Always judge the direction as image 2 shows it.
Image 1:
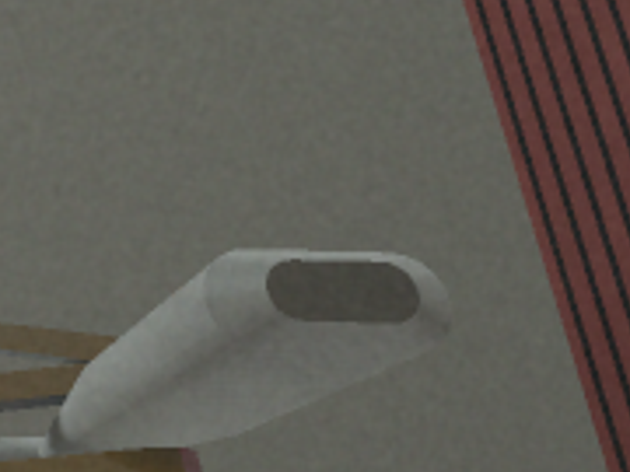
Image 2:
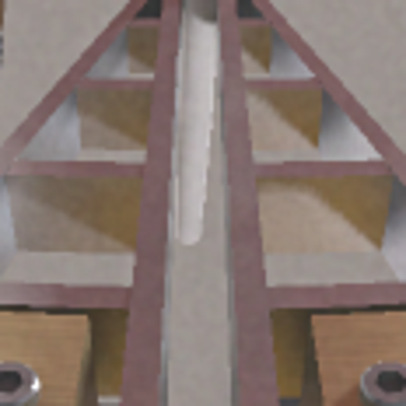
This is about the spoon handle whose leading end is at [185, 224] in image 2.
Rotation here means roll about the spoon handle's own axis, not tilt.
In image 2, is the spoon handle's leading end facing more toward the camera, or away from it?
away
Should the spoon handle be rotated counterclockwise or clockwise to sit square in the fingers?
clockwise
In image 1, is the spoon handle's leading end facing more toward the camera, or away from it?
toward
